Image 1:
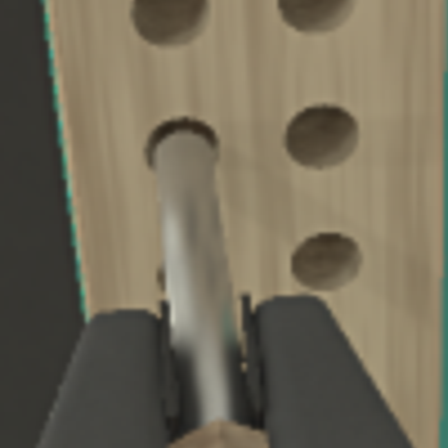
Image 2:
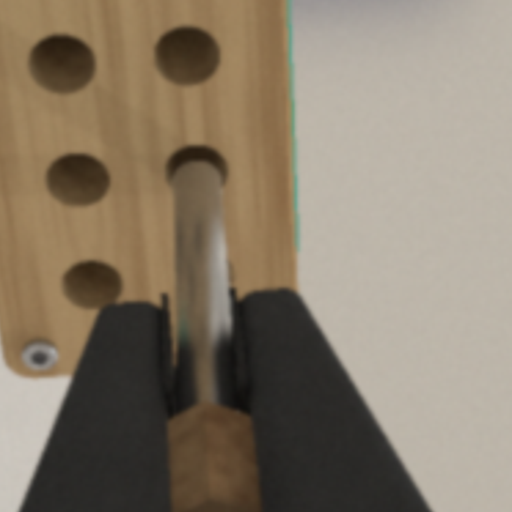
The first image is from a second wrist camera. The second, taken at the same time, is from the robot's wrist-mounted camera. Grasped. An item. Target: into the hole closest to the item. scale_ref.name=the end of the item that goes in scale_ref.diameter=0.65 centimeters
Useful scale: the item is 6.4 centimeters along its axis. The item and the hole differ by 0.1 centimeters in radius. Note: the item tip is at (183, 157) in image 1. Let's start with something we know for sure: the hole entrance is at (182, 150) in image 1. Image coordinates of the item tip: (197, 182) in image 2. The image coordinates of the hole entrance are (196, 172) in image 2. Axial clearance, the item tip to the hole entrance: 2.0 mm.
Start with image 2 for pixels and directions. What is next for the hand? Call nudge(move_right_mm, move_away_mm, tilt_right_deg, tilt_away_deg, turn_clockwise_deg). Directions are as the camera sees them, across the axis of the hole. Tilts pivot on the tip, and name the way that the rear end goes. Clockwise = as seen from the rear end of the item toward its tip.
nudge(0.0, -0.3, 0, 0, 0)
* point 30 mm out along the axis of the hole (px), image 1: (202, 312)
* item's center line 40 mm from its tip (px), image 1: (212, 388)
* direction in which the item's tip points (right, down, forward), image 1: [-0.13, -0.54, 0.83]
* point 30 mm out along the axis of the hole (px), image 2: (202, 307)
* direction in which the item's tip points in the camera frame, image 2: [-0.08, -0.54, 0.84]
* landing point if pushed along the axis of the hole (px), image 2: (196, 174)
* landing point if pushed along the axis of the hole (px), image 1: (182, 147)

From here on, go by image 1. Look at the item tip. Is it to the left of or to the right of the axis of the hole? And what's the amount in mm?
0 mm
